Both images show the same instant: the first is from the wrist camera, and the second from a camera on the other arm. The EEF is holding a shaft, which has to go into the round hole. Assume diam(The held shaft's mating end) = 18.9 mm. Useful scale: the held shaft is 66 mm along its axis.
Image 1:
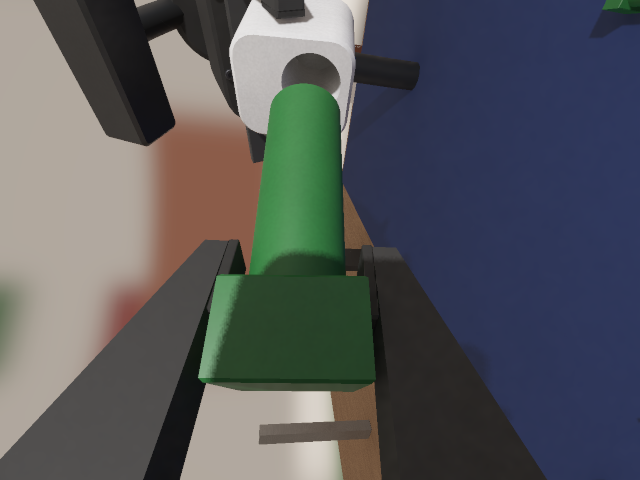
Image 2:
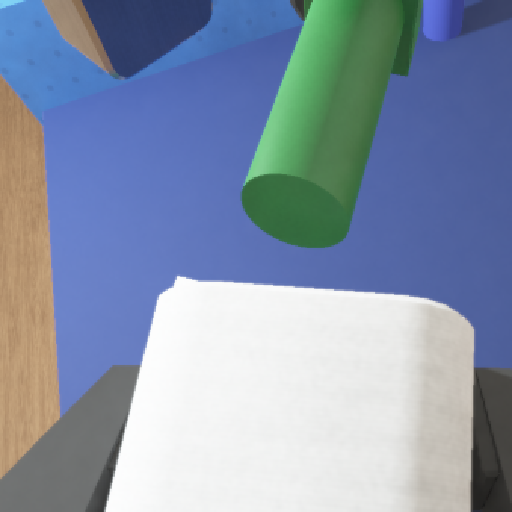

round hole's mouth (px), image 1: (311, 84)
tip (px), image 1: (305, 115)
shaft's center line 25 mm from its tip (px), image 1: (301, 190)
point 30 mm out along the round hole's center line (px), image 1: (303, 141)
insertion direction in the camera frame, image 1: [0.05, -0.81, 0.58]
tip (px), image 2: (295, 215)
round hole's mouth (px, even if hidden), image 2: (305, 361)
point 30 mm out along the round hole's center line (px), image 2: (328, 196)
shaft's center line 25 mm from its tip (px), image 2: (329, 106)
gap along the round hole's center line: 25.8 mm
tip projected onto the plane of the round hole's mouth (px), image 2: (272, 358)
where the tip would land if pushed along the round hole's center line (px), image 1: (311, 69)
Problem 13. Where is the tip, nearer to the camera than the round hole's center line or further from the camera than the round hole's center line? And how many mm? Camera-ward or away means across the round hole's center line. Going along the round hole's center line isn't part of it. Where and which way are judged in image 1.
5.1 mm nearer
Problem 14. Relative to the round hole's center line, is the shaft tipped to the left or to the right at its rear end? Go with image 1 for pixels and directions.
right
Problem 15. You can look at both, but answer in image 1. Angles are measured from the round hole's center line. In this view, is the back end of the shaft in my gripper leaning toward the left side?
No
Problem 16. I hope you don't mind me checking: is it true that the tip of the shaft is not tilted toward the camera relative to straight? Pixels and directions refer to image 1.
No
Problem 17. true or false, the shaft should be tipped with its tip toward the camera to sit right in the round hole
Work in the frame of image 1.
false
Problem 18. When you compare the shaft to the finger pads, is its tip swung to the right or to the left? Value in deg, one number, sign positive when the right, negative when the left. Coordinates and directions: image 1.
-2
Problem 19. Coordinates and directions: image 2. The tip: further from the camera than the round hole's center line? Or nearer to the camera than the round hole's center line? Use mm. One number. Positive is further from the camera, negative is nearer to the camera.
1.0
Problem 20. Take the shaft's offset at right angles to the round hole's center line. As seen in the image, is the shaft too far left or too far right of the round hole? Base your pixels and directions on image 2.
Too far left
